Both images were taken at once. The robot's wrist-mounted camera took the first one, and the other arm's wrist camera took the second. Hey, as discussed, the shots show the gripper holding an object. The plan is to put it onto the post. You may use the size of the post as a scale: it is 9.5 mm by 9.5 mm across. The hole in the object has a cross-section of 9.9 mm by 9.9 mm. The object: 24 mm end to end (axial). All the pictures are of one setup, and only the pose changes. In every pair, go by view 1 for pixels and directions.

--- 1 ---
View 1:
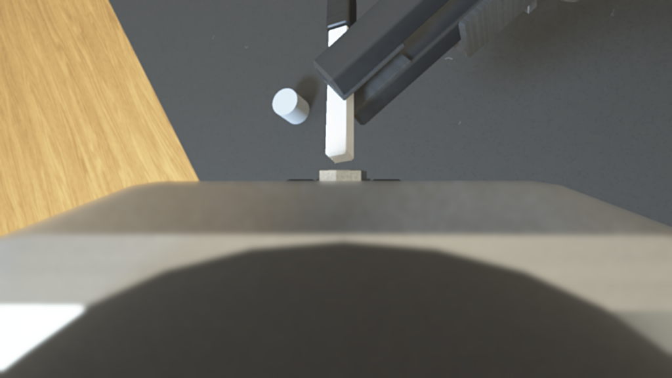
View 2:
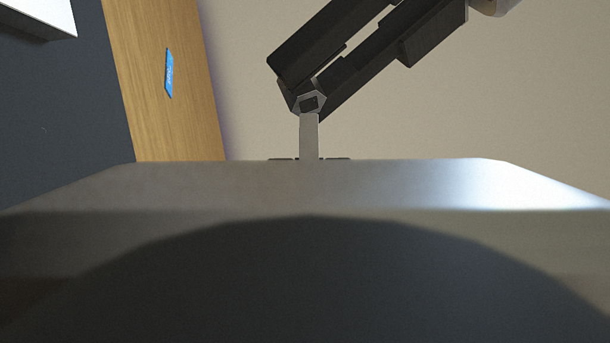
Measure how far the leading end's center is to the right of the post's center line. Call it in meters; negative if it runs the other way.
0.0016
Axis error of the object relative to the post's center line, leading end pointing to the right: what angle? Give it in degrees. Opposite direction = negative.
0
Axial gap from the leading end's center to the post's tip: 0.0059 m

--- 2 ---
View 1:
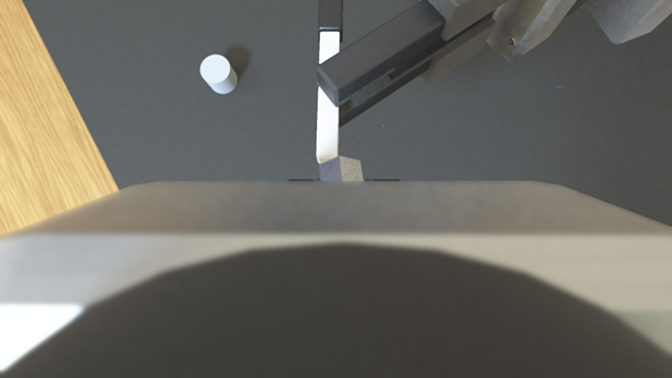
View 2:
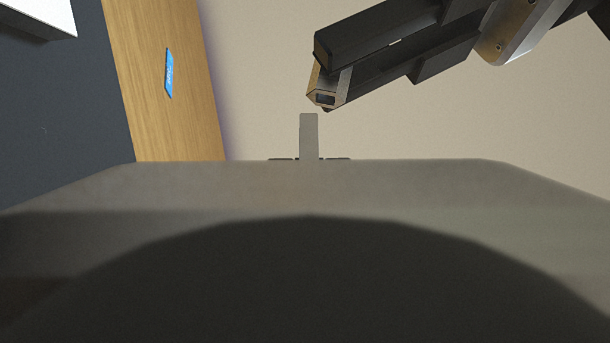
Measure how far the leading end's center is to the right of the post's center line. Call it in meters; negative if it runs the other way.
0.0056
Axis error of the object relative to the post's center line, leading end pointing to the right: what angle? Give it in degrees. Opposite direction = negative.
-7
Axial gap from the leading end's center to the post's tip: 0.0064 m

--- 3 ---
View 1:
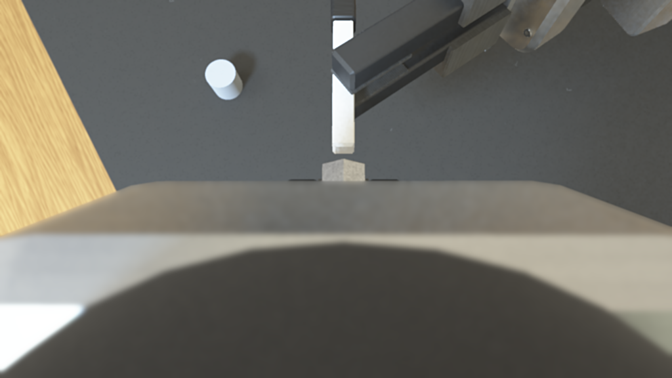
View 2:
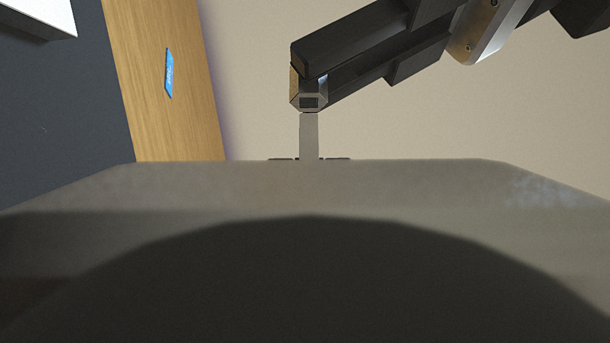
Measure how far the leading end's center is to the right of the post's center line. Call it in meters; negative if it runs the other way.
0.0000
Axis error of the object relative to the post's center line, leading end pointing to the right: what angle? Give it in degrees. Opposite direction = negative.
0
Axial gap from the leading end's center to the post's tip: 0.0085 m

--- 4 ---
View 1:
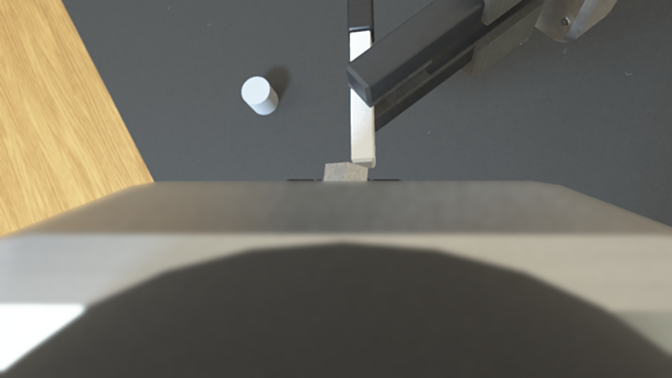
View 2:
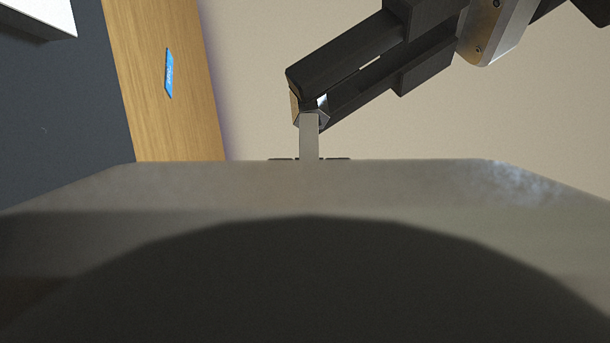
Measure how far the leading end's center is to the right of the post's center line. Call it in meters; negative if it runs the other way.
-0.0073
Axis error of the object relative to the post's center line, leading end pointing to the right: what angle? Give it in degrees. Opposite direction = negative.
6
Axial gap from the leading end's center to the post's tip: 0.0017 m

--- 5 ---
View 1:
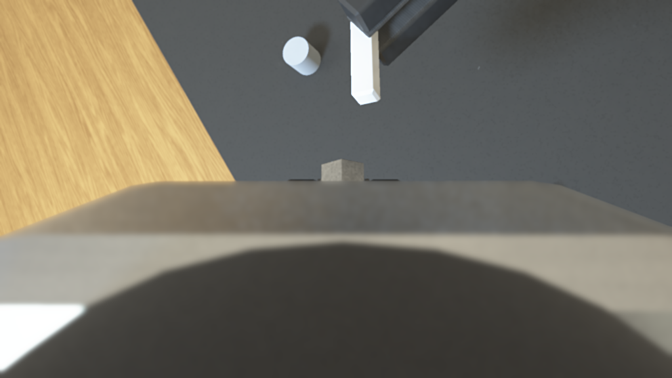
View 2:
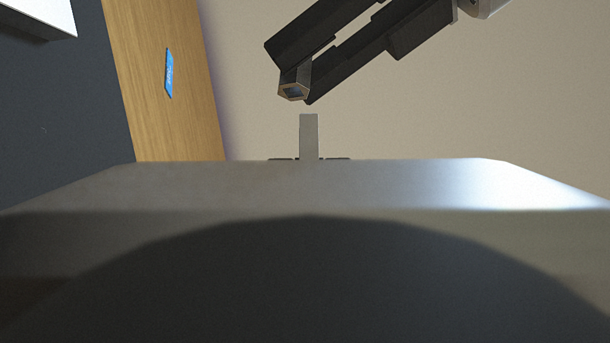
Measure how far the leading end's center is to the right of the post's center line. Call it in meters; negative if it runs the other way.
-0.0101
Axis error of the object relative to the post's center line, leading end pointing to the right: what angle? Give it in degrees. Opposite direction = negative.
0
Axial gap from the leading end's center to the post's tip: 0.0255 m

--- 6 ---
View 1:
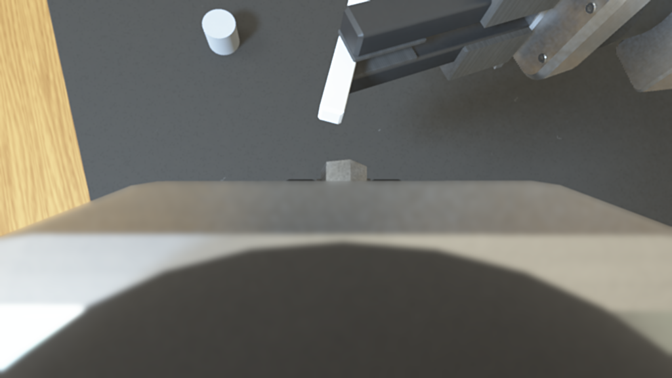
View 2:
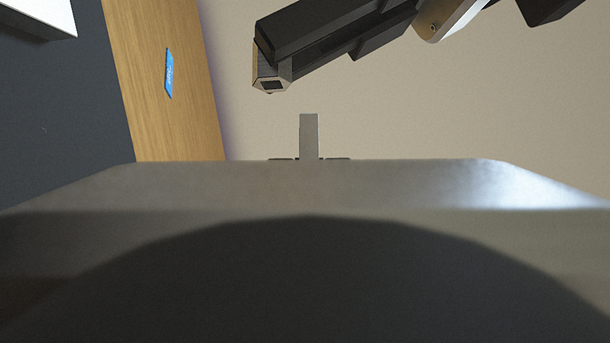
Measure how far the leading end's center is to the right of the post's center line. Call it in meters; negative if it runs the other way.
0.0103
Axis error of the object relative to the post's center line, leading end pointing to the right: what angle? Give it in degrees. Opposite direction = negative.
-12
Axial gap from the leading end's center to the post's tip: 0.0118 m
